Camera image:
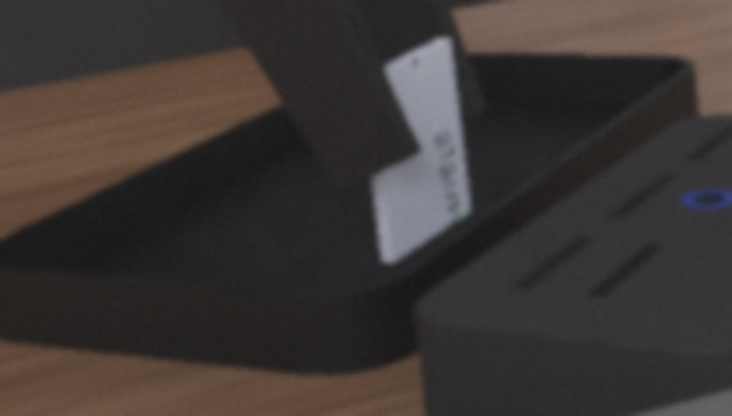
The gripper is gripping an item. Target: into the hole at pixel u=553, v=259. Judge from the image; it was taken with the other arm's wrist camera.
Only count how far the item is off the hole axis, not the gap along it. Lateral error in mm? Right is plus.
-20.8 mm
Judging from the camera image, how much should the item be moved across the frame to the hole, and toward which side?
20.8 mm toward the right
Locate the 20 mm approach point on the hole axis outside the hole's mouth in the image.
(542, 141)
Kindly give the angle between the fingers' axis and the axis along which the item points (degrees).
23°
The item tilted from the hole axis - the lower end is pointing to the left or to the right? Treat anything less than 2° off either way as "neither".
neither
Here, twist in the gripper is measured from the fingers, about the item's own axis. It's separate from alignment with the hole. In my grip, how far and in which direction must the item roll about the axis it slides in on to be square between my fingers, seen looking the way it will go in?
11° counterclockwise
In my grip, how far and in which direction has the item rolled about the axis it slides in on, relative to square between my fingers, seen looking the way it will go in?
11° clockwise
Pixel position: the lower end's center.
(428, 236)
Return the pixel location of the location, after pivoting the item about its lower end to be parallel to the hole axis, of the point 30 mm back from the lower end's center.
(411, 66)
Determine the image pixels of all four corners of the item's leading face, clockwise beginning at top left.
(382, 262), (460, 210), (470, 211), (392, 263)
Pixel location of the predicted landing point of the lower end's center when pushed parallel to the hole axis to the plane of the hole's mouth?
(429, 245)
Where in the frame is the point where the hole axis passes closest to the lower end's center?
(552, 249)
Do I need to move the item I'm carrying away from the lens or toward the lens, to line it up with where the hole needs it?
I need to move it toward the lens.
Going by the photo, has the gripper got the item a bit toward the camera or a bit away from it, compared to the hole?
A bit away from the camera, 13.9 mm.
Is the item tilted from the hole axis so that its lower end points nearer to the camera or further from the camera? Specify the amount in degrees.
further, 2°
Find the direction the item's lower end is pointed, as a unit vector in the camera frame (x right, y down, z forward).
[0.11, 0.99, 0.12]
